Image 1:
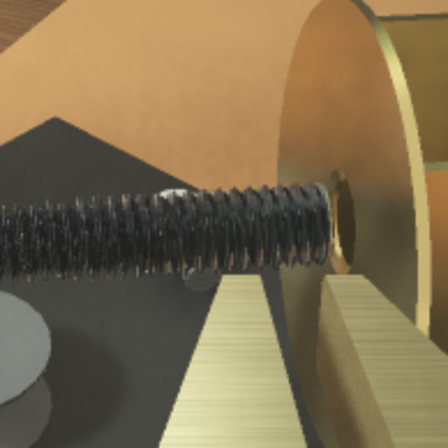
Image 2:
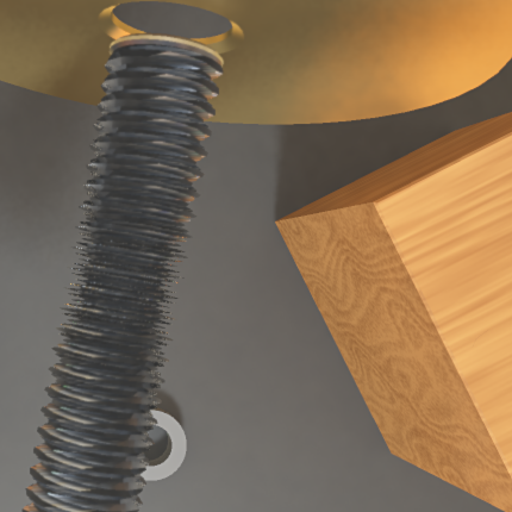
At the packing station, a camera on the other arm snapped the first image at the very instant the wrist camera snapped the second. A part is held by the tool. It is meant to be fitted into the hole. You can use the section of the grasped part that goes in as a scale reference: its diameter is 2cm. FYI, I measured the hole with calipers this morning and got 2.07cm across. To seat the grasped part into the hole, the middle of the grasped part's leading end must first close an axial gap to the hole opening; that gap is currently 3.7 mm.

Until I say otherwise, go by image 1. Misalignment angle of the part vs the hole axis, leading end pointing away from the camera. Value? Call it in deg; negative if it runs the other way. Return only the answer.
0
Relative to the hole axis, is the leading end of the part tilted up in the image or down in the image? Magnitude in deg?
0°
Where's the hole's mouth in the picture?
[339, 223]
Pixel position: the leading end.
[323, 224]
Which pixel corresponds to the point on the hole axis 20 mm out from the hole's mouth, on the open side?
[254, 228]
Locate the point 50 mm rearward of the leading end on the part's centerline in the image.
[107, 237]
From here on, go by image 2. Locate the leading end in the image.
[166, 52]
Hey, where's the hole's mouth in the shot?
[169, 31]
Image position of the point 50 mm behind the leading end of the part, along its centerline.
[112, 343]
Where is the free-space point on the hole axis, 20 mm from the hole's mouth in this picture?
[148, 147]
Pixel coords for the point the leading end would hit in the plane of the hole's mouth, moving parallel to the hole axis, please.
[170, 30]
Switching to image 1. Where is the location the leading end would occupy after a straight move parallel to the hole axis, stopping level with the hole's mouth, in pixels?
[339, 223]
